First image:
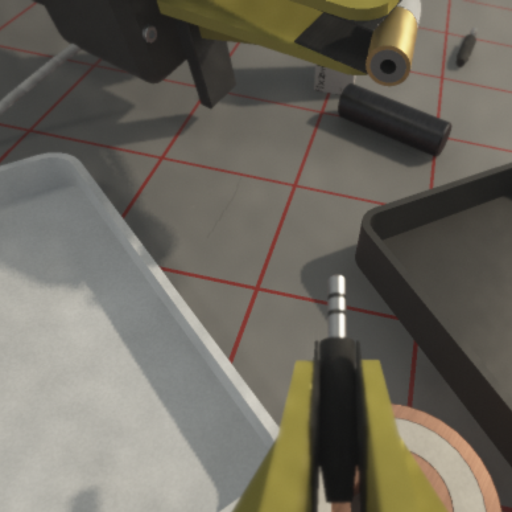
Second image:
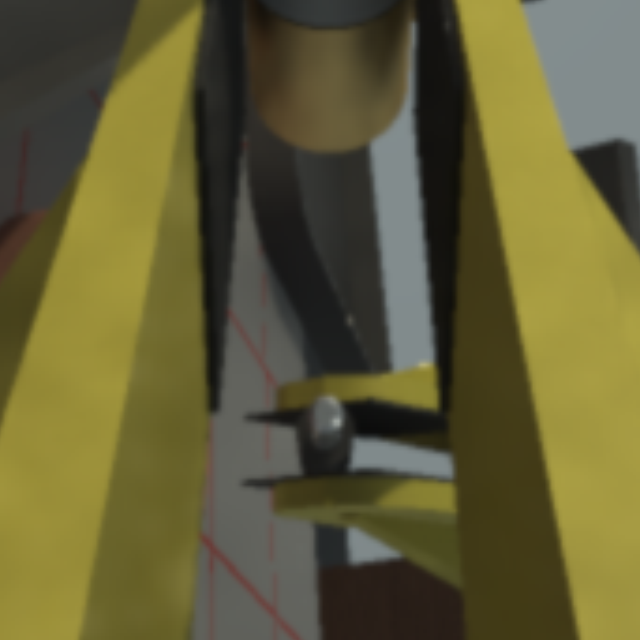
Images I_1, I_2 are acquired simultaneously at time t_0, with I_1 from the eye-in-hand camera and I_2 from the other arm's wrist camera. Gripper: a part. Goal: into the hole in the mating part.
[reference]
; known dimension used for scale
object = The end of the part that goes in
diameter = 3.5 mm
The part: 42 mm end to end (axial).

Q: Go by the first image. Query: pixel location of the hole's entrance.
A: [388, 66]
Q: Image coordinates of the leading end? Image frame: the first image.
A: [336, 277]
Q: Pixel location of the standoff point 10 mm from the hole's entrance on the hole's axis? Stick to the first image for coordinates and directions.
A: [382, 94]
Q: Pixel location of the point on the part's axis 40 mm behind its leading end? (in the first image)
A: [339, 491]
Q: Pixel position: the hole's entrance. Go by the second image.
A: [329, 81]
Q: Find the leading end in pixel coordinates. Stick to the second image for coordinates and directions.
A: [325, 413]
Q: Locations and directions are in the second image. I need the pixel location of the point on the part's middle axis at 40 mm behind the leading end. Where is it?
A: [325, 461]
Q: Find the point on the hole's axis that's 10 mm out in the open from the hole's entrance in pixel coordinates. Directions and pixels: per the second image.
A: [329, 150]
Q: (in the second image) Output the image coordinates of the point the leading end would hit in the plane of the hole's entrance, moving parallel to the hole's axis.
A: [323, 100]
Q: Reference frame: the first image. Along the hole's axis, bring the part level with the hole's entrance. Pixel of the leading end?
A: [381, 67]
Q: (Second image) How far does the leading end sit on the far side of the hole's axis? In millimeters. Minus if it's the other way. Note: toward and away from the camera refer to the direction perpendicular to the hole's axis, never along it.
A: -2
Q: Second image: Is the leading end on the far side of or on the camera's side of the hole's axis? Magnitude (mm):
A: Camera's side, 2 mm
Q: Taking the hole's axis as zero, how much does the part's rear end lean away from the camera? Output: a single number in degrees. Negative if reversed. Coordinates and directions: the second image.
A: 11
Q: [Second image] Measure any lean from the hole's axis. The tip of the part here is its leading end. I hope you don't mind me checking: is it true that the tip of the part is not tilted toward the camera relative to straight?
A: No
